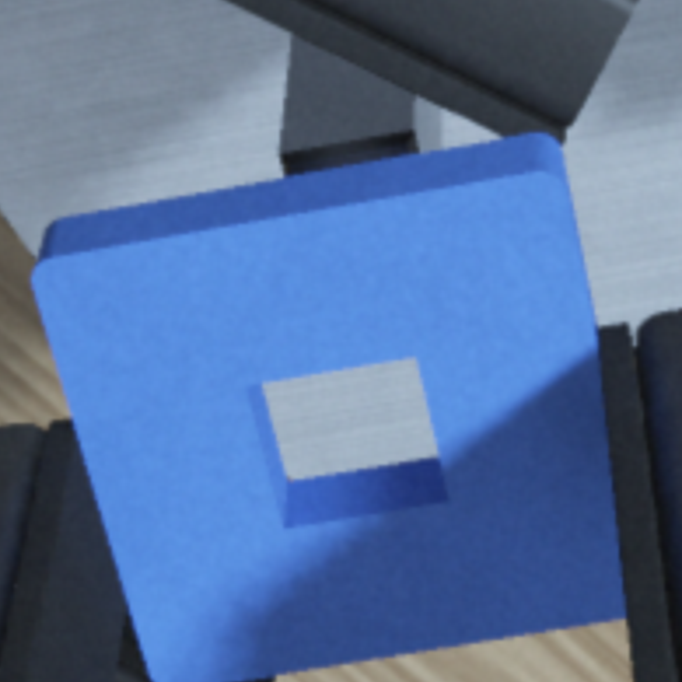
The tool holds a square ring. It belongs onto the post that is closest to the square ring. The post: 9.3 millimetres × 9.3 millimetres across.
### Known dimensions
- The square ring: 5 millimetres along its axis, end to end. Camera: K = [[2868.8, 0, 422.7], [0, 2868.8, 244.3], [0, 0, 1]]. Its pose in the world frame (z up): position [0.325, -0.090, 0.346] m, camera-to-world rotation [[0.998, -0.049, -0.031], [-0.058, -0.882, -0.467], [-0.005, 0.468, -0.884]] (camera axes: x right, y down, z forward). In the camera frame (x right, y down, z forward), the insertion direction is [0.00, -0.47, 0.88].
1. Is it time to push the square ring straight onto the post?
Yes. It's lined up and straight, so guide it straight on.

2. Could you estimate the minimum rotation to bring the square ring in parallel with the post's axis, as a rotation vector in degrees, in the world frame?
[0, 0, 0]

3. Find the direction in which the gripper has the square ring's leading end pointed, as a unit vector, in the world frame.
[0.00, 0.00, -1.00]

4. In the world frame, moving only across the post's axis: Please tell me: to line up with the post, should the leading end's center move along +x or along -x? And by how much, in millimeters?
0.0 mm

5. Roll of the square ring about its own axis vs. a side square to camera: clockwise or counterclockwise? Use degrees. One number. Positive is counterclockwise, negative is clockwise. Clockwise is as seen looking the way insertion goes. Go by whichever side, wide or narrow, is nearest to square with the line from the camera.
+15
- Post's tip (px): (360, 207)
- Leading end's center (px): (351, 398)
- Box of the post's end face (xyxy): [289, 143, 430, 268]
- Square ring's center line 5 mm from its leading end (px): (348, 442)
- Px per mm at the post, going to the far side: 13.3
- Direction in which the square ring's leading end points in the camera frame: [0.00, -0.47, 0.88]
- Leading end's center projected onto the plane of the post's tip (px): (360, 209)
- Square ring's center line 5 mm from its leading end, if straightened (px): (348, 442)
